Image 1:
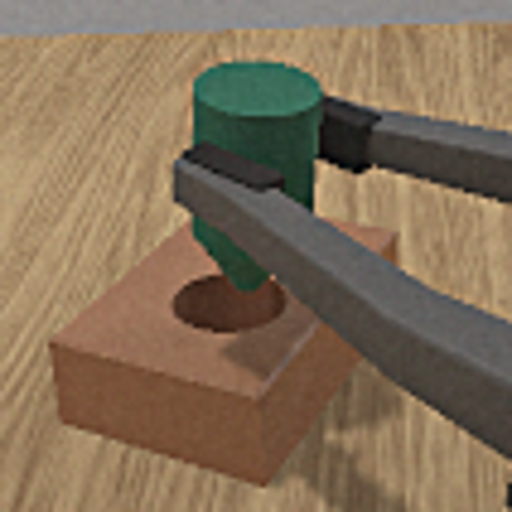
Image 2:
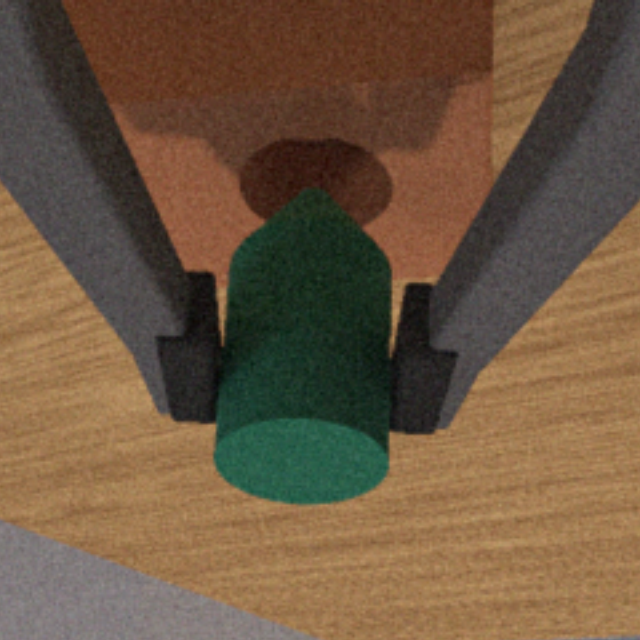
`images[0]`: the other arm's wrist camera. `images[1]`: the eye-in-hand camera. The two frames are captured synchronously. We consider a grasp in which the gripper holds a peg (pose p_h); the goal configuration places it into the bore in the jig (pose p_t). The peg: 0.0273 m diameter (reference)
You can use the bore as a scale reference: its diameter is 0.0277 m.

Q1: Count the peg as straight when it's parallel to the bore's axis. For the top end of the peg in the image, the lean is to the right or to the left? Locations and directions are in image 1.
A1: right
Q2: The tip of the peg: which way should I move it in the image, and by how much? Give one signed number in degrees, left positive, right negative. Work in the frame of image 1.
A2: -6°
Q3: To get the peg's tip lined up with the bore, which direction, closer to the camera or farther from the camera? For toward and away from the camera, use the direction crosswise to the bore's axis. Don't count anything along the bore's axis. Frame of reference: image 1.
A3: Farther
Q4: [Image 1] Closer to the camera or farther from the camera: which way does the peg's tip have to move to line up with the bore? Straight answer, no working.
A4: Farther
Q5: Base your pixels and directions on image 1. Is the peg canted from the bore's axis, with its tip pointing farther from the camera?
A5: Yes
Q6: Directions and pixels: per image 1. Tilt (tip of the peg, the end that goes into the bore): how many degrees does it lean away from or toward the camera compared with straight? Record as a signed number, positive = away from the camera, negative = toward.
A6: 6°
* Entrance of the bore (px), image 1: (229, 301)
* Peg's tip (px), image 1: (247, 285)
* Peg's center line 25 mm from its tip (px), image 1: (251, 194)
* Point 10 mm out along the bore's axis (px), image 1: (226, 264)
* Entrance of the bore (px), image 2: (315, 189)
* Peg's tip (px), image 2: (314, 199)
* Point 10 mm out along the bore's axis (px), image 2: (312, 240)
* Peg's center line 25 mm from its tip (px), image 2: (308, 321)
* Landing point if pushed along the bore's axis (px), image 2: (316, 168)
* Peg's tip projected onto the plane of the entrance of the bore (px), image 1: (248, 308)
